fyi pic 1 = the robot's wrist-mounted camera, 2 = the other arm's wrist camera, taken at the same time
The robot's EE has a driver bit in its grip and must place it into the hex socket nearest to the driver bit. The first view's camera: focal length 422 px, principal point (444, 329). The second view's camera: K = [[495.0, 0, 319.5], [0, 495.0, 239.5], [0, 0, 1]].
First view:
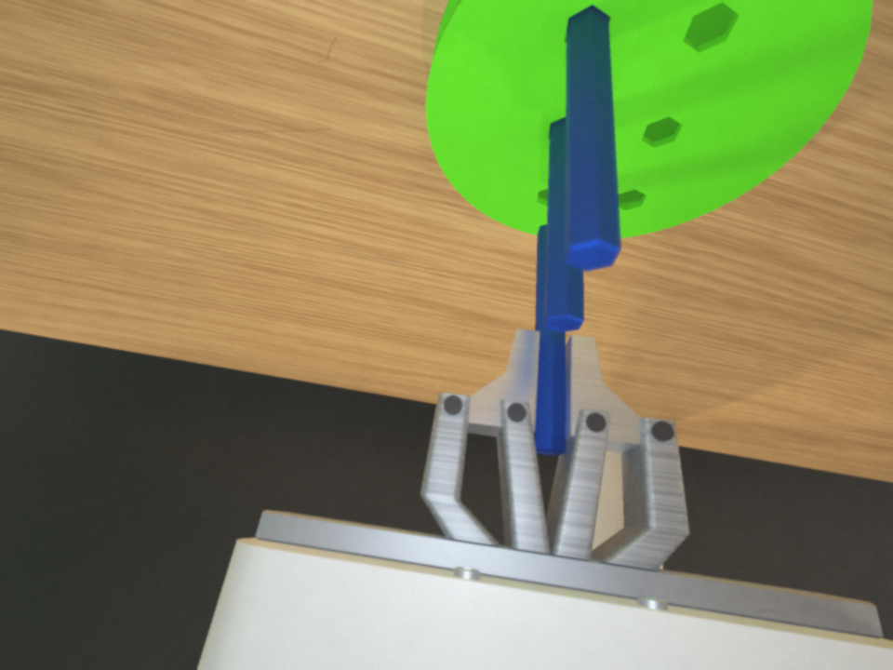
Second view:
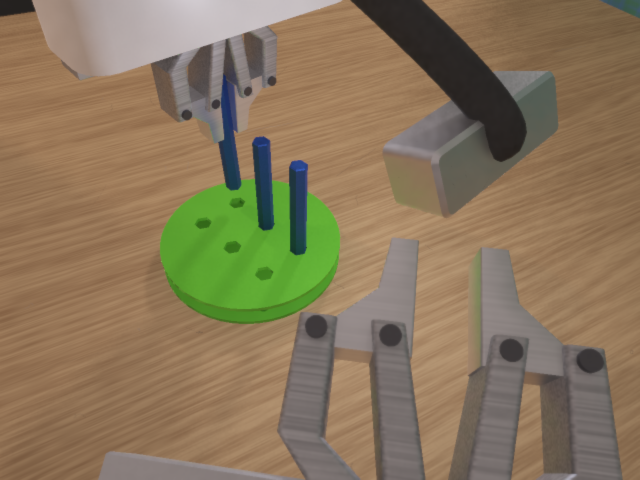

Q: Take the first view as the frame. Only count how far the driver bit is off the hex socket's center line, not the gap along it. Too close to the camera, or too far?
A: Too far.
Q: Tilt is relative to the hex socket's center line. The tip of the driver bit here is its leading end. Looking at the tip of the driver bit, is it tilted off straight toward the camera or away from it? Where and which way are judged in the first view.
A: Toward
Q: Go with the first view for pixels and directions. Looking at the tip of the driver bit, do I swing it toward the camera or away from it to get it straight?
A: Away
